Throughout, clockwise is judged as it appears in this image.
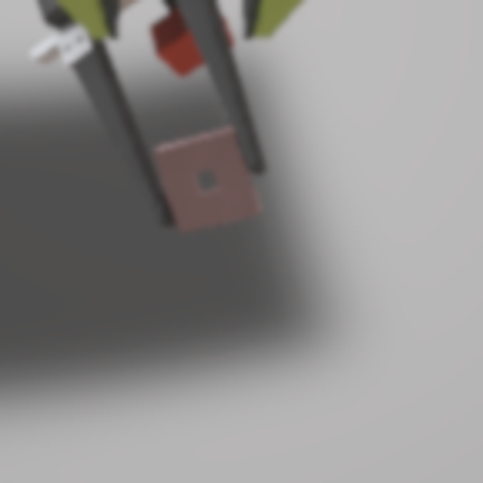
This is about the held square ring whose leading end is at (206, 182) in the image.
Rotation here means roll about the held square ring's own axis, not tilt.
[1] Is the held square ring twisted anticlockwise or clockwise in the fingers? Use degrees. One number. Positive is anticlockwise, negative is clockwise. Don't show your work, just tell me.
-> -16
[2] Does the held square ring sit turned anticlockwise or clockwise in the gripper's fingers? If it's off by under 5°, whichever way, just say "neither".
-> clockwise
